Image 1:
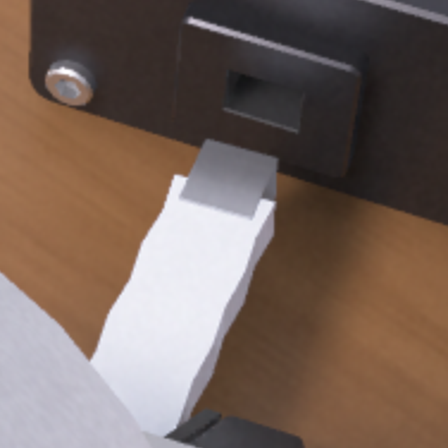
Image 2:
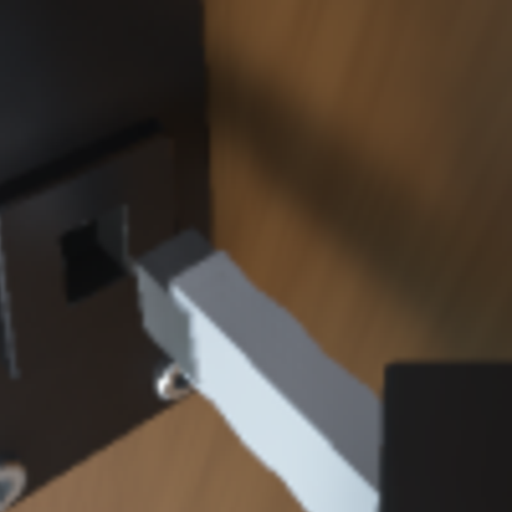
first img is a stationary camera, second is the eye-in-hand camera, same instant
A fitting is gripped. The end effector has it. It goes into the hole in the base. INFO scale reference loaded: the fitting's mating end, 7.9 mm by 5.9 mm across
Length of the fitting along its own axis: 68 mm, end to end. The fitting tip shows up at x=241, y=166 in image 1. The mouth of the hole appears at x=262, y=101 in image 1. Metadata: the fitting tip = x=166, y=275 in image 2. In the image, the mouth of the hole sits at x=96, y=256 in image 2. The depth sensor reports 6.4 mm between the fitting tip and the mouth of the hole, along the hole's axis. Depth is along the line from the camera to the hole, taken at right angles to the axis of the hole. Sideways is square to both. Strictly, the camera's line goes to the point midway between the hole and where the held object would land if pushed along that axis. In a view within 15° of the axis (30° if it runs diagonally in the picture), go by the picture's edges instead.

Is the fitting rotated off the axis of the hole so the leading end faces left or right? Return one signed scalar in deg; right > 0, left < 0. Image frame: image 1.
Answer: 0
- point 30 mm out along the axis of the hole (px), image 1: x=165, y=313
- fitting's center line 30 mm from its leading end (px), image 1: x=142, y=384
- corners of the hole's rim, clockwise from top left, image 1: x=228, y=70, x=302, y=93, x=296, y=131, x=224, y=109
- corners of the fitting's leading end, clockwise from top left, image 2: x=133, y=259, x=191, y=225, x=198, y=291, x=142, y=326
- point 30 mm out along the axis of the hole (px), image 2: x=297, y=476
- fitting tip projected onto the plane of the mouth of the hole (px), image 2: x=130, y=237
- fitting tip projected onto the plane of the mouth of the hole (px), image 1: x=261, y=123

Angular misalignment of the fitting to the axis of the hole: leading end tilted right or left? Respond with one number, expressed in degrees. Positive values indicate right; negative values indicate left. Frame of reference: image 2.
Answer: 0
